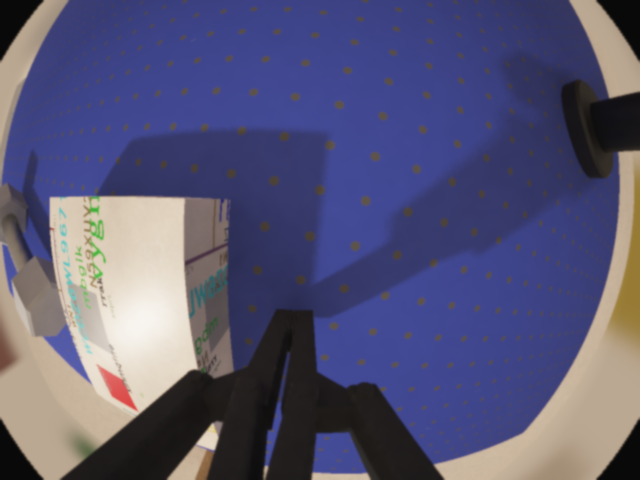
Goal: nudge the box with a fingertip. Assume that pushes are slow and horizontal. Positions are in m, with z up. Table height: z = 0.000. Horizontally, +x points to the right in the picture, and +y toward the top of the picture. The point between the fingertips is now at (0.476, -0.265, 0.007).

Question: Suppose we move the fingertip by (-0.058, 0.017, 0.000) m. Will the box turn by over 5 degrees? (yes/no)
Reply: yes

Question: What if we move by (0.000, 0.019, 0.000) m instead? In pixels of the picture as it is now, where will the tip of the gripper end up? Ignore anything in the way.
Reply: (294, 282)
